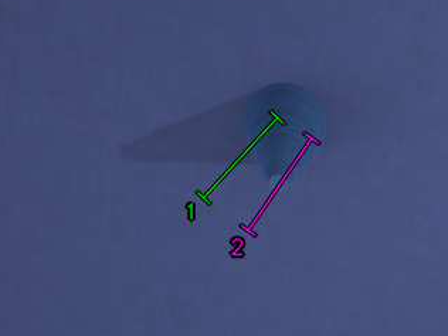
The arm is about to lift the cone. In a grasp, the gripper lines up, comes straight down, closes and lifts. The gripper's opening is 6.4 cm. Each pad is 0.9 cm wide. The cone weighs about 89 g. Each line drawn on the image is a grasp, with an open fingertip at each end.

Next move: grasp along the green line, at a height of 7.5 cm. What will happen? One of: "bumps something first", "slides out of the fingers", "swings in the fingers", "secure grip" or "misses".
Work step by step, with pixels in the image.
Open fingertips: (203, 197) and (277, 117)
Way in: clear.
Between the pads: nothing. They close 0.5 cm to the side of it.
Answer: misses
